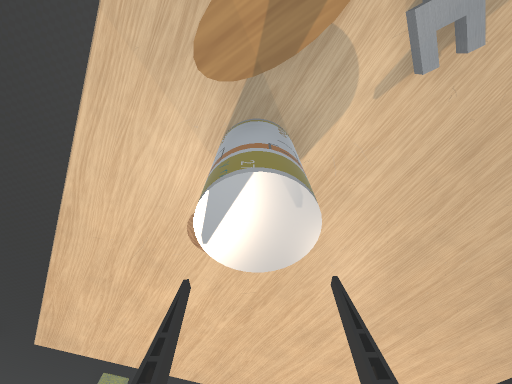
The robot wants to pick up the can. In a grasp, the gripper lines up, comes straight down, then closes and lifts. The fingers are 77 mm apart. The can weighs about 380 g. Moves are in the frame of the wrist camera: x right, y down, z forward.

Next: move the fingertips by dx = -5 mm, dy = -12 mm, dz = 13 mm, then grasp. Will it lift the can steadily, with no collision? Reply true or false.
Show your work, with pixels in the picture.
Open fingertips: (186, 255) and (315, 252)
Their height above the table: 114 mm
Way in: clear.
Between the pads: nothing. They close 4 mm short of it.
Answer: false

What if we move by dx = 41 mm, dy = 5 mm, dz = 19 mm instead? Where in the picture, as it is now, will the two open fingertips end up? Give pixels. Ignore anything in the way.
(263, 279) and (386, 276)

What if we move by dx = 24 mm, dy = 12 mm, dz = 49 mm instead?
(240, 274) and (342, 272)

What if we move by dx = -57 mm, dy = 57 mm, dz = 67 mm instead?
(144, 320) and (236, 318)

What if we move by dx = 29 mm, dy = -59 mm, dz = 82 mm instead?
(248, 181) and (334, 179)

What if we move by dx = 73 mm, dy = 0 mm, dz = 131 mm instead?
(289, 237) and (359, 235)

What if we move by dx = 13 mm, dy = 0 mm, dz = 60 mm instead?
(227, 254) and (323, 252)

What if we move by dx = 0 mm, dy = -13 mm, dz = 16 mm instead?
(197, 252) and (323, 249)

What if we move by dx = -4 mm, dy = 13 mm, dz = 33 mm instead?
(198, 283) and (310, 281)
